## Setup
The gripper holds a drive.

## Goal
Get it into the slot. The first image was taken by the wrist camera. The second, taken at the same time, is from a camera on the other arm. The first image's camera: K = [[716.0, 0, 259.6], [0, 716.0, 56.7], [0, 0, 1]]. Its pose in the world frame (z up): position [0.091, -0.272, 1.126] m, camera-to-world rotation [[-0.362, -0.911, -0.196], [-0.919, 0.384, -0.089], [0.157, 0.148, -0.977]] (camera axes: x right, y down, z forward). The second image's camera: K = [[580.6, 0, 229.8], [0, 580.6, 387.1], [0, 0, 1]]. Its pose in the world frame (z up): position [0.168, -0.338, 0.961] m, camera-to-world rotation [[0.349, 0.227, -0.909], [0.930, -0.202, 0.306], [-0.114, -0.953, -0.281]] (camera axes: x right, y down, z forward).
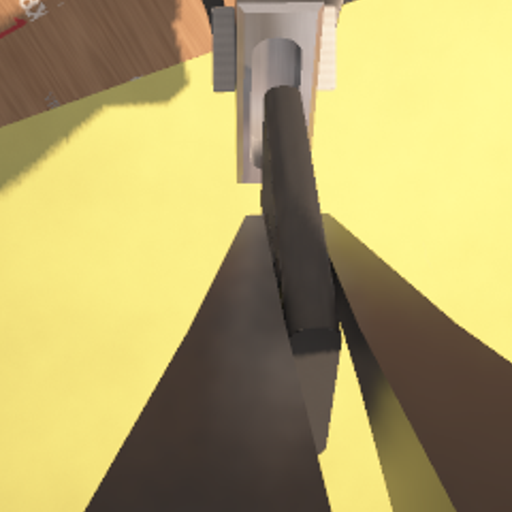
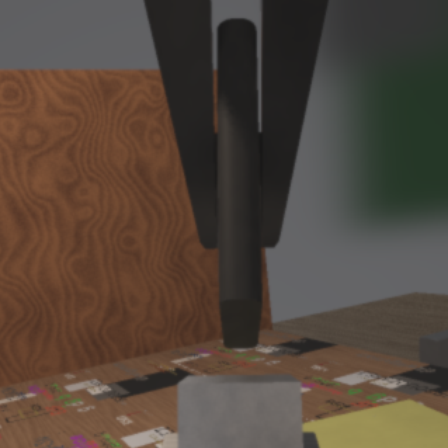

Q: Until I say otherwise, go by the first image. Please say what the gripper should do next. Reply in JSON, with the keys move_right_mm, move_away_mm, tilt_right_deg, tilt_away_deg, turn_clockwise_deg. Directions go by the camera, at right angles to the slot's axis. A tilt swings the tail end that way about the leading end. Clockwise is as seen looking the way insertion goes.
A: {"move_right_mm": 0.0, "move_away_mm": 0.0, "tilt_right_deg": 0, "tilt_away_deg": 0, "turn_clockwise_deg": 0}
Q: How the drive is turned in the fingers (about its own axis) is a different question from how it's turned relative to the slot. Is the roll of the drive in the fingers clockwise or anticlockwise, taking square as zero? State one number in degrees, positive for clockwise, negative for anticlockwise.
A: 0
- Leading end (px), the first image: [279, 152]
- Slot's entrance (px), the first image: [274, 108]
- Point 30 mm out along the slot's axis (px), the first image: [282, 178]
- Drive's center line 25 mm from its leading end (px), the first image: [287, 218]
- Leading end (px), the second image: [240, 328]
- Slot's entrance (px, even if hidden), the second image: [241, 400]
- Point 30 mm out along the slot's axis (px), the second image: [240, 290]
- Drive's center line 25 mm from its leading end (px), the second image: [239, 239]
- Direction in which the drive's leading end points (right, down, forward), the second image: [0.01, 0.99, -0.17]
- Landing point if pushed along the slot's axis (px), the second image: [241, 400]
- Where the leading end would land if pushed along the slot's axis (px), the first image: [274, 108]
